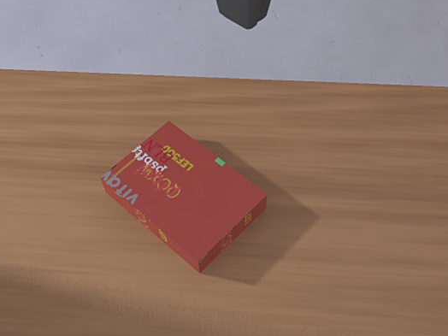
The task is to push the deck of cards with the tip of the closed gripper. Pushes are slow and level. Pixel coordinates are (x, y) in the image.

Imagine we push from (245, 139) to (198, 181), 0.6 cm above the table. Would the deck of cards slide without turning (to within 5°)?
Yes
